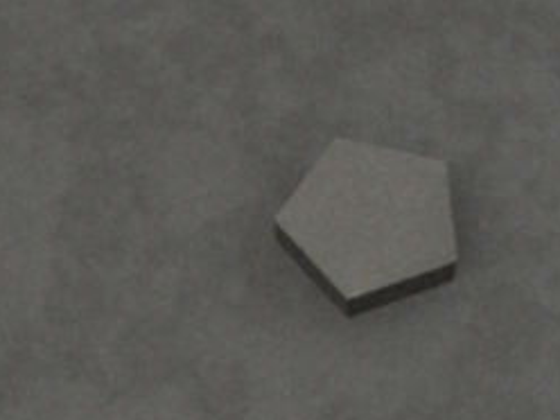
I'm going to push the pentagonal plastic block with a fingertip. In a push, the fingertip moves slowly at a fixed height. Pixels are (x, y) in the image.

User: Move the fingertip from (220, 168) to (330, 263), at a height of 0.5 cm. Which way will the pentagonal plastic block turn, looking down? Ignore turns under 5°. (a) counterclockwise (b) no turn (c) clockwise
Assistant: a
